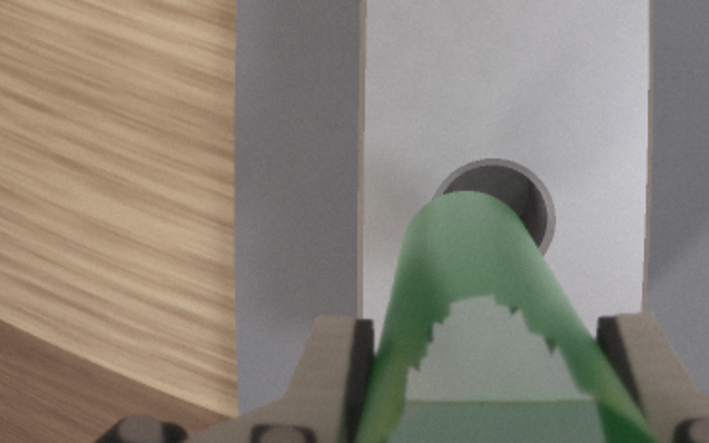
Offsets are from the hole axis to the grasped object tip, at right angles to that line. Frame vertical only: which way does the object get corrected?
Toward the top
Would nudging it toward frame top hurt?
No
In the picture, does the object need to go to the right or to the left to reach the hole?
It needs to go to the right.
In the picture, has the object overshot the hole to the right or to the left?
It has overshot to the left.
